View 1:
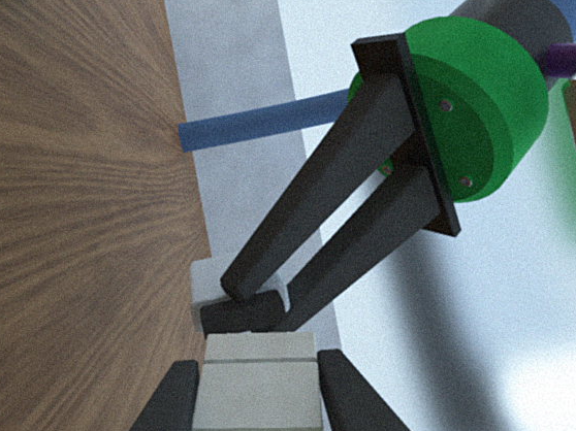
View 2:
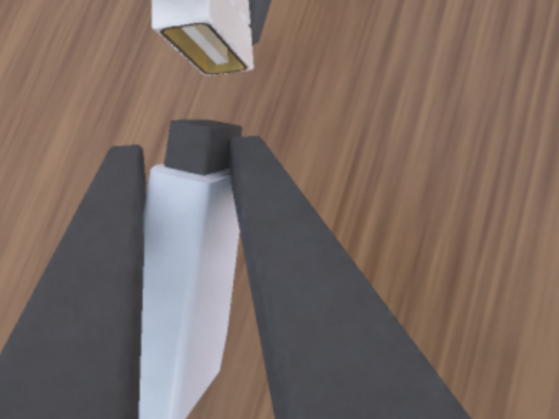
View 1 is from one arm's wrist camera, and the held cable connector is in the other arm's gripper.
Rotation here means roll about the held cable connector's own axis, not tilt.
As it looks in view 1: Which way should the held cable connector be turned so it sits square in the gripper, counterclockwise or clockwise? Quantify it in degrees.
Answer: 18° counterclockwise
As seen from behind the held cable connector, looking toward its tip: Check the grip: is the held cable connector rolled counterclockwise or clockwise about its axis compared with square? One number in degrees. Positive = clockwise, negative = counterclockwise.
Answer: -18
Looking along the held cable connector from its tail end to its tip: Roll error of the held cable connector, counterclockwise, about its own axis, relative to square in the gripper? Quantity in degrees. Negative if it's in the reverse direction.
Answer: 18
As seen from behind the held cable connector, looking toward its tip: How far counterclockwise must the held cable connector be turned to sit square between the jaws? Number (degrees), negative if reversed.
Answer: -18
